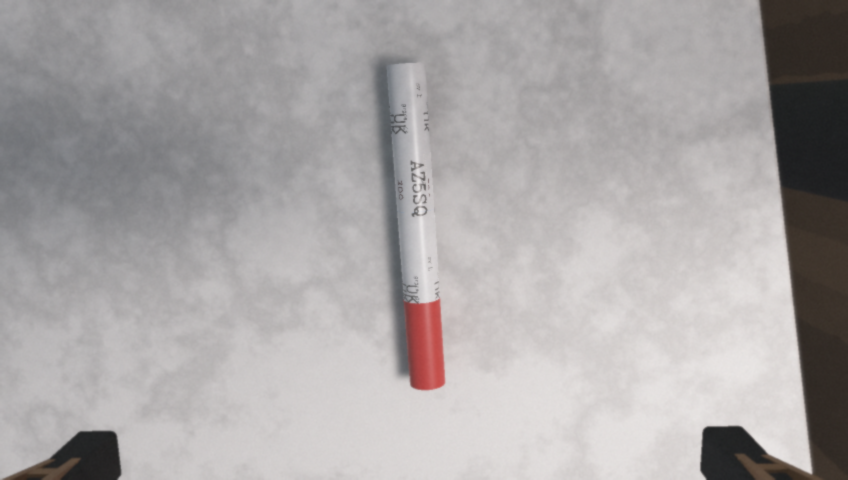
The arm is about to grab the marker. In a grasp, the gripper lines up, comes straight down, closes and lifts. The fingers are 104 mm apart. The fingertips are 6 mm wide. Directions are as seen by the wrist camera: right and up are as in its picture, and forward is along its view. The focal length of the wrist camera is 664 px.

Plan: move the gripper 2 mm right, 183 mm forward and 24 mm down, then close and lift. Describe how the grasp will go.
It's held firmly, and lifts cleanly.

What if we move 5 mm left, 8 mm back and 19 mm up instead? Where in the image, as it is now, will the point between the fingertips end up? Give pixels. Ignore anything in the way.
[373, 356]

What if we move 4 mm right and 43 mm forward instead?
[429, 395]

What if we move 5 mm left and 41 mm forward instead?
[389, 396]

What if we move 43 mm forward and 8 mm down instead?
[409, 427]
